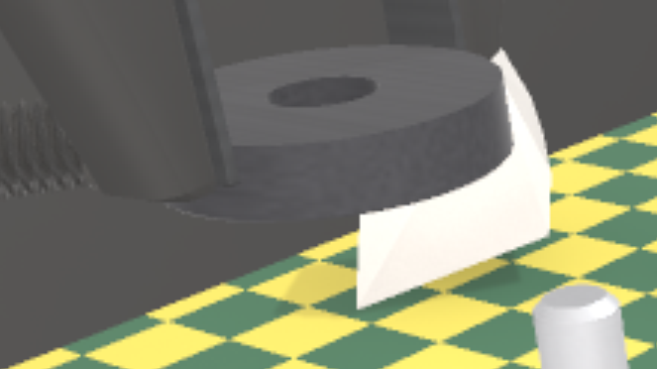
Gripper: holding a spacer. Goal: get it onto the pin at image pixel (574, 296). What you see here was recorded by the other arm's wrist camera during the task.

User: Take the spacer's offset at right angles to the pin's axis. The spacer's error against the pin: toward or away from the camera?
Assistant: Away

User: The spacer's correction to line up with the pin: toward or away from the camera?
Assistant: Toward

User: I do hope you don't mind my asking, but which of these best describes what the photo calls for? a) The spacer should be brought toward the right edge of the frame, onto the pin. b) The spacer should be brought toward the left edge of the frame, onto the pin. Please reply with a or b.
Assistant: a

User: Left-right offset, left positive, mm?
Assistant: 19.5 mm
